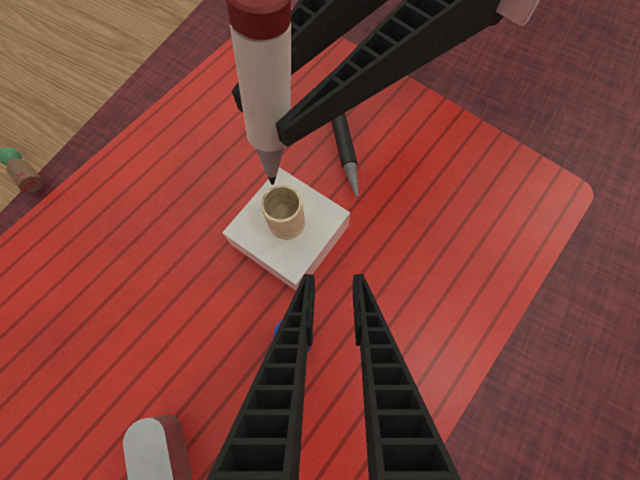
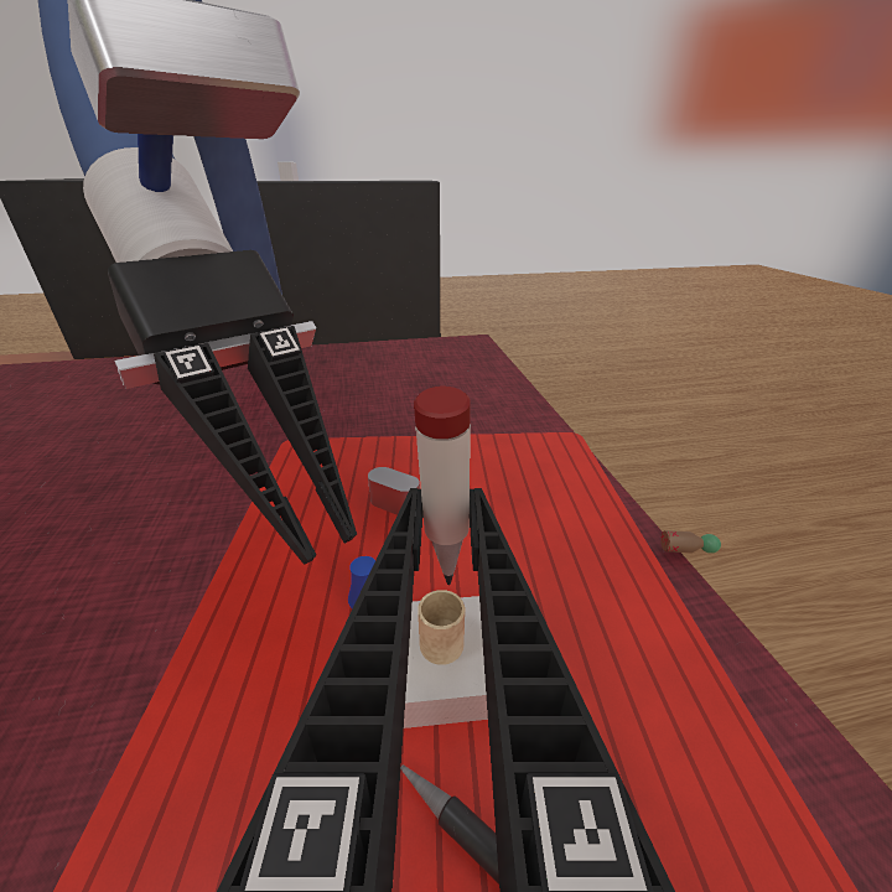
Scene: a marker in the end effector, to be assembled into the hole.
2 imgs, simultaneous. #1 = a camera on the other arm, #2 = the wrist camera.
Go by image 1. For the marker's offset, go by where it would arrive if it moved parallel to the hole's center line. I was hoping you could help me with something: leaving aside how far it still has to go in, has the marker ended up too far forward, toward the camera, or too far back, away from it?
back
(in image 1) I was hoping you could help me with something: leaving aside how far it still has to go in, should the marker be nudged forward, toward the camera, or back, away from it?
forward
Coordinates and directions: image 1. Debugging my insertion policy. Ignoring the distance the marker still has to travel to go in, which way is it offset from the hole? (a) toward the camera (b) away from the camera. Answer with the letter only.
b
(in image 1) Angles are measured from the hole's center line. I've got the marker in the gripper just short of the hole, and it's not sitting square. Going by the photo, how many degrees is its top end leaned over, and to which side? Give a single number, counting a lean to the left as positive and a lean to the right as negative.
-7°
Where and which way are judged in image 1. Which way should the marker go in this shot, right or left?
It should go right.
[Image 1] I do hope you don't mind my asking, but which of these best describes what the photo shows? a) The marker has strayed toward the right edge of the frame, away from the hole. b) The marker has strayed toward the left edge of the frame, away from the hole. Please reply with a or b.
b
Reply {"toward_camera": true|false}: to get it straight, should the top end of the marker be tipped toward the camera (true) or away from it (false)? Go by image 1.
{"toward_camera": true}
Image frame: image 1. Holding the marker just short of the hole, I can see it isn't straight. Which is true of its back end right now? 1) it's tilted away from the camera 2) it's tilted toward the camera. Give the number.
1
